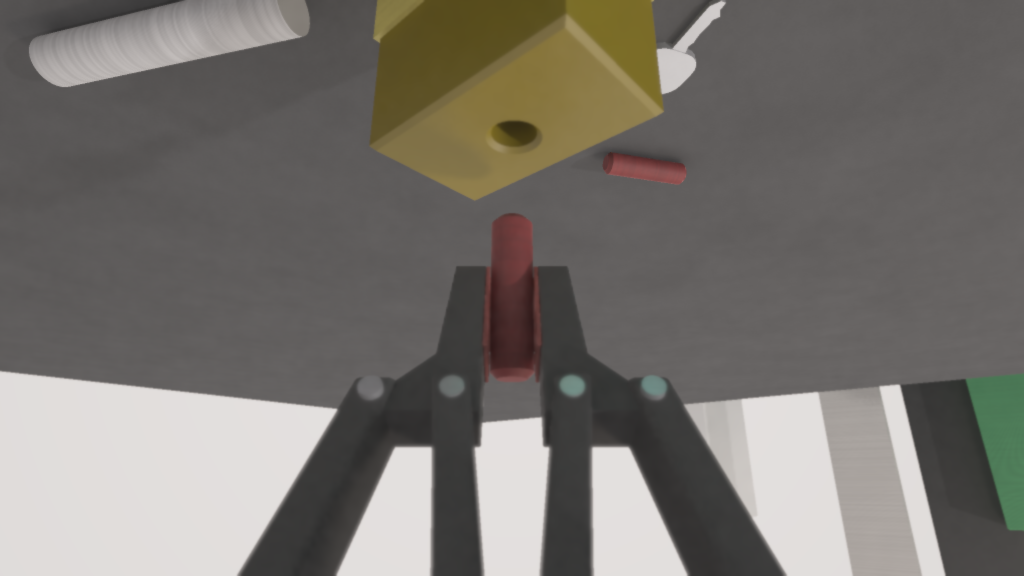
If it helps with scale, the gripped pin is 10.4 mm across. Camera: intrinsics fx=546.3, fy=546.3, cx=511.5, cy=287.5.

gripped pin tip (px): (511, 219)
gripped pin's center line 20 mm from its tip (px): (511, 293)
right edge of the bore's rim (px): (537, 138)
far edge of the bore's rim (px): (514, 151)
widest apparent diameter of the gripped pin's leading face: 28 px
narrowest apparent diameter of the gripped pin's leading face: 13 px
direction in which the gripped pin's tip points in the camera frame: [0.00, -0.94, 0.34]
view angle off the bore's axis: 55°
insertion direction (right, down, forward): [0.00, -0.94, 0.34]
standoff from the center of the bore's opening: 13.3 mm
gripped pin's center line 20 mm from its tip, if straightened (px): (511, 293)
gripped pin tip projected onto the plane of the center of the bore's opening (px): (511, 174)
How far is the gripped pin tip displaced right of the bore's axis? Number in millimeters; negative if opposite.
-0.5
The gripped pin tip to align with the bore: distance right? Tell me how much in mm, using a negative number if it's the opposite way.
0.5
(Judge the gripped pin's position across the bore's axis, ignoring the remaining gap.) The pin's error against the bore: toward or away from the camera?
Away
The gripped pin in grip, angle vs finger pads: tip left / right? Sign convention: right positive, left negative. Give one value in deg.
0
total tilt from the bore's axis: 0°
